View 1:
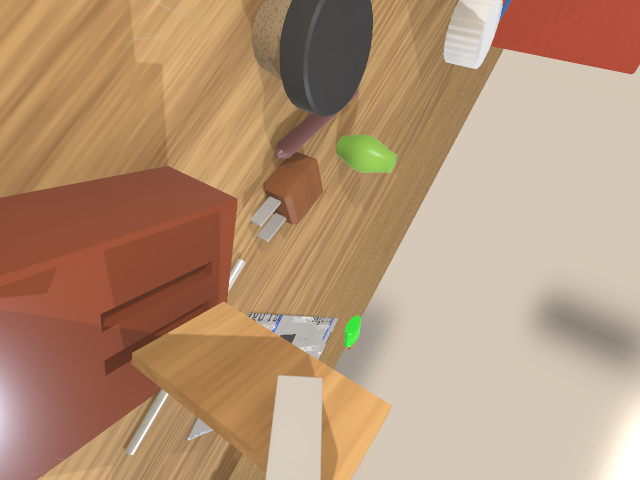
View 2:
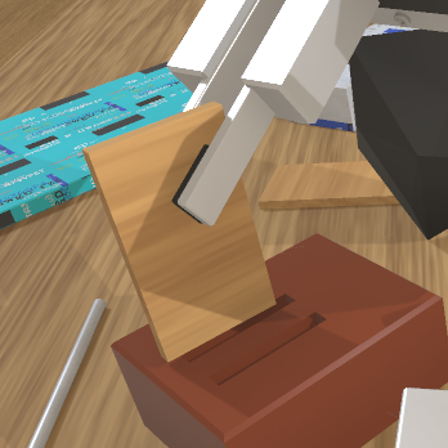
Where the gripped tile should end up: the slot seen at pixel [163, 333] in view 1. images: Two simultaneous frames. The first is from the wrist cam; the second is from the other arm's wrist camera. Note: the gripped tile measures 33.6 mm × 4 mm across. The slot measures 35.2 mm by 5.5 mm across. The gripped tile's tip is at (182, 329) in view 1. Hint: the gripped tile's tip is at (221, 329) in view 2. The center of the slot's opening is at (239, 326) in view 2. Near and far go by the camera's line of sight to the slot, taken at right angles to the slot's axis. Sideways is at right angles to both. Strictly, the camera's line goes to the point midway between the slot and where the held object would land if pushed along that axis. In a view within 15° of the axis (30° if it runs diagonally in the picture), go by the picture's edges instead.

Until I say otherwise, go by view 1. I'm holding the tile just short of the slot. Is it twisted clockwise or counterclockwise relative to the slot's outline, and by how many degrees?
Clockwise, 2.6 degrees.
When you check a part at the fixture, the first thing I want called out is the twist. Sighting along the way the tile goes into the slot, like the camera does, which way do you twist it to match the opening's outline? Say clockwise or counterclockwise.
counterclockwise
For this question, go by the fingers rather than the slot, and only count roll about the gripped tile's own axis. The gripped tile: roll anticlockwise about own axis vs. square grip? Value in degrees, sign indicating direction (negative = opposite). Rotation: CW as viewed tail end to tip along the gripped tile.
-15.7
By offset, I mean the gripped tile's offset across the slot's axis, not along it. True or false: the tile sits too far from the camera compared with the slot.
True
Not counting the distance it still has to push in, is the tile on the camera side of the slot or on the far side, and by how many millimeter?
On the far side, 3 mm.
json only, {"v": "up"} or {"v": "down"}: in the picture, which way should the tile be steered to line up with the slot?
{"v": "down"}
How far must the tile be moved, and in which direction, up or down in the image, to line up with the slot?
4 mm down
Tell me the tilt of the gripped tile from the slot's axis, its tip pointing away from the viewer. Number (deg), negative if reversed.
0.0
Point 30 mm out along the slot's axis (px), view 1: (241, 390)
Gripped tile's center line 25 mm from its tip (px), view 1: (246, 373)
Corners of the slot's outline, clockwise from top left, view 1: (104, 360), (209, 299), (208, 313), (105, 376)
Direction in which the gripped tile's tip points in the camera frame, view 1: [-0.83, -0.39, 0.39]
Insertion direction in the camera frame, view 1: [-0.83, -0.39, 0.39]
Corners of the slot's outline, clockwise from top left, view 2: (178, 354), (285, 293), (296, 300), (189, 362)
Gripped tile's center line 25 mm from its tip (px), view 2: (196, 254)
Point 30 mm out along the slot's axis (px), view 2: (211, 236)
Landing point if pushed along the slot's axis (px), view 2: (222, 334)
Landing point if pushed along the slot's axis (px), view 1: (178, 326)
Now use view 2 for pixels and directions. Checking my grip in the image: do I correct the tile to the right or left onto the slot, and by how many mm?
Right, 5 mm
